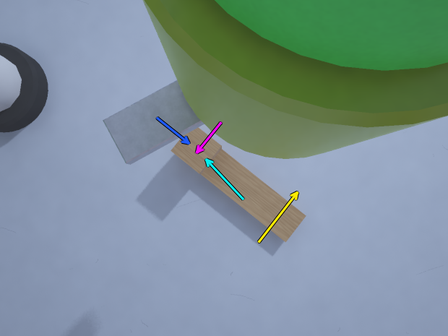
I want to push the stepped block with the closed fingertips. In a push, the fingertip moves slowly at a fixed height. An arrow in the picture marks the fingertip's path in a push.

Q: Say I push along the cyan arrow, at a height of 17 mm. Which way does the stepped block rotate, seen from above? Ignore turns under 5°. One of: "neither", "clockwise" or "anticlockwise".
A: neither
